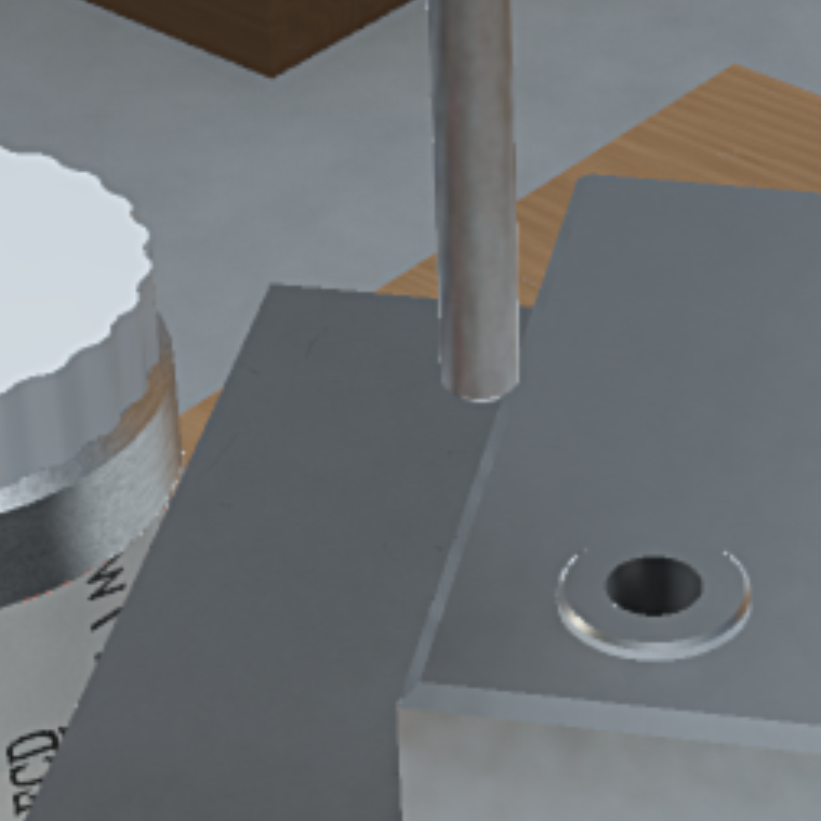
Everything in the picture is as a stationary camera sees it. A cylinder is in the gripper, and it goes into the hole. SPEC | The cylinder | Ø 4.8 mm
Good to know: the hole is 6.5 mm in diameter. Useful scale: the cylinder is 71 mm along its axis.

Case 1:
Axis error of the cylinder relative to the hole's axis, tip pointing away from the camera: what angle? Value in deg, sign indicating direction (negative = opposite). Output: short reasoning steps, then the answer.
Tip at (480, 387)
20 mm back along its center line: (472, 99)
If it were straight, that would be at (472, 99)
The difference has a component of 0.0 px towards the camera
At about 8.65 px/mm, that's 0.0 / 8.65 = 0.0 mm
Its tail end leans asin(0.0 / 20) = 0° that way
Answer: 0
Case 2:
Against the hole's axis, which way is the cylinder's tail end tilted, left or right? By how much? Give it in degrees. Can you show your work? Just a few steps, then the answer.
Tip at (480, 387)
20 mm back along its center line: (472, 99)
If it were straight, that would be at (472, 99)
The difference has a component of 0.0 px right
At about 17.39 px/mm, that's 0.0 / 17.39 = 0.0 mm
Its tail end leans asin(0.0 / 20) = 0° that way
Answer: 0 deg
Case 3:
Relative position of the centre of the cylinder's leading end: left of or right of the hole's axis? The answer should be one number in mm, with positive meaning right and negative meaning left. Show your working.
Tip at (480, 387), hole at (654, 585)
Gap along the axis ≈ 21.4 mm
Pushed straight in, it lands at (488, 660)
Its miss has a component of 166.3 px left
Scale that way ≈ 15.3 px/mm
Offset = 166.3 / 15.3 = 10.9 mm
Answer: -10.9
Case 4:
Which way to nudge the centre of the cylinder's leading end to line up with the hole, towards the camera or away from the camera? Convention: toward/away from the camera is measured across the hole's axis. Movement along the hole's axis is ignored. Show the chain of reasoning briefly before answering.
Tip at (480, 387), hole at (654, 585)
Gap along the axis ≈ 21.4 mm
Pushed straight in, it lands at (488, 660)
Its miss has a component of 73.5 px towards the camera
Scale that way ≈ 9.49 px/mm
Offset = 73.5 / 9.49 = 7.7 mm
Answer: away
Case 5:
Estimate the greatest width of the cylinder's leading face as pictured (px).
54 px
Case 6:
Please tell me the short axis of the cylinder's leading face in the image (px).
30 px
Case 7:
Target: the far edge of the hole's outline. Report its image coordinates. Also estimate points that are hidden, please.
(652, 556)
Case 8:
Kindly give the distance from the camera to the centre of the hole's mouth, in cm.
22.8 cm
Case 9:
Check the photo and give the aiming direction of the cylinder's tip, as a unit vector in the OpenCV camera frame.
[0.02, 0.81, 0.58]
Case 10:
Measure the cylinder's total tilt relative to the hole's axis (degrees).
0 deg
